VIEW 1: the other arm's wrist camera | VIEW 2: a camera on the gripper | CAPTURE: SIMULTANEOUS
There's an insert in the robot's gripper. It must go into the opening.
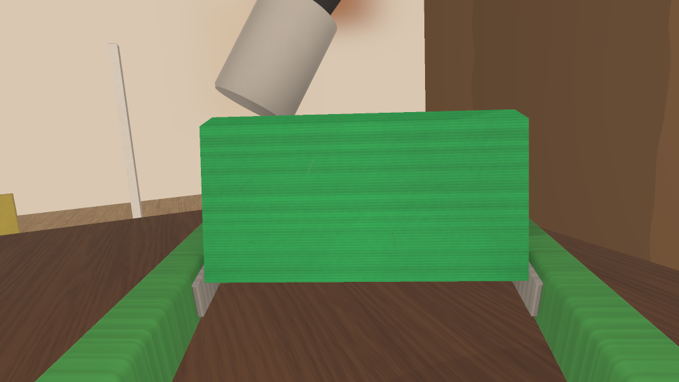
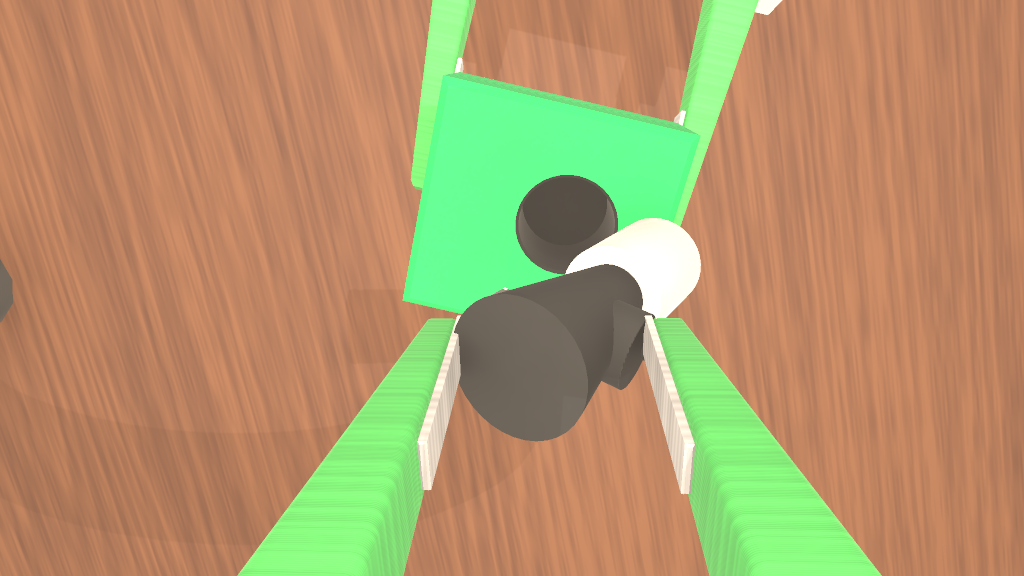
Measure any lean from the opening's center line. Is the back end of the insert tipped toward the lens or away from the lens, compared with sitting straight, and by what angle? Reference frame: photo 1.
Away from the lens, 2°
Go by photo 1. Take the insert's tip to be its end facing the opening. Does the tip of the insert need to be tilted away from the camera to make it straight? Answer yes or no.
yes
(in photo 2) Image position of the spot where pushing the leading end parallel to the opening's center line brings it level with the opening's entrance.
(653, 254)
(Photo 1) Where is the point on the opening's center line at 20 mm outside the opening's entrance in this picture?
(336, 24)
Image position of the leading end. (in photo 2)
(656, 261)
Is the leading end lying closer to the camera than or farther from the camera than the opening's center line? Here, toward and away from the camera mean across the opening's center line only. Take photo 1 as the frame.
farther
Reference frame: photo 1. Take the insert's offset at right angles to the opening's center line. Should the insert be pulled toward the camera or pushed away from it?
pulled
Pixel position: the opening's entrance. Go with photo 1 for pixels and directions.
(338, 126)
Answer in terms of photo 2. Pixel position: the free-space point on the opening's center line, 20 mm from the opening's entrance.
(569, 255)
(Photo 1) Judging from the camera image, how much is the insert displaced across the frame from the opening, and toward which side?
17.4 mm toward the left
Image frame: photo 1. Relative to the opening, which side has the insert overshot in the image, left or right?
Left
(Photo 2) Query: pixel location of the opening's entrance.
(566, 225)
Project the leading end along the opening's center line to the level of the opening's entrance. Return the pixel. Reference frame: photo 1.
(252, 129)
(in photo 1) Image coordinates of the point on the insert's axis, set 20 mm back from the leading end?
(295, 20)
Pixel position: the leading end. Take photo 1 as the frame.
(251, 106)
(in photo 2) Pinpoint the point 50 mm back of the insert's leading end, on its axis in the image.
(524, 363)
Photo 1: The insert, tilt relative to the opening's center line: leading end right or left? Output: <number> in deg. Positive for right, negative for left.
-28
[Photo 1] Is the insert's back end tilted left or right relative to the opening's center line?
right
